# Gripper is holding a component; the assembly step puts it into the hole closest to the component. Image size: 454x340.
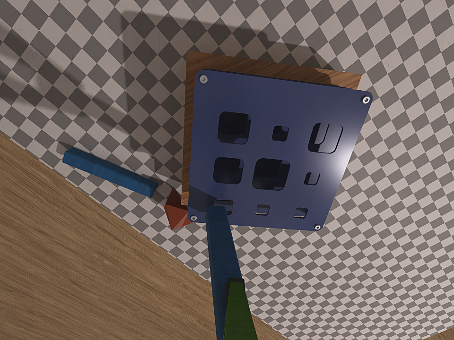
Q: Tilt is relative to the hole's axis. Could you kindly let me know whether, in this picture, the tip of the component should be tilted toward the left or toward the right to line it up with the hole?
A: The tip should be tilted toward the right.
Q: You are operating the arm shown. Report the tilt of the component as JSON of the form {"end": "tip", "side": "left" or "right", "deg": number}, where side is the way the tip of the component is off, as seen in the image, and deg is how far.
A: {"end": "tip", "side": "left", "deg": 6.4}
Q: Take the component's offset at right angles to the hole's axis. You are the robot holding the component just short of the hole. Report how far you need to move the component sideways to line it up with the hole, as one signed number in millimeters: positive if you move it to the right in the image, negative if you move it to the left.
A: +6.7 mm
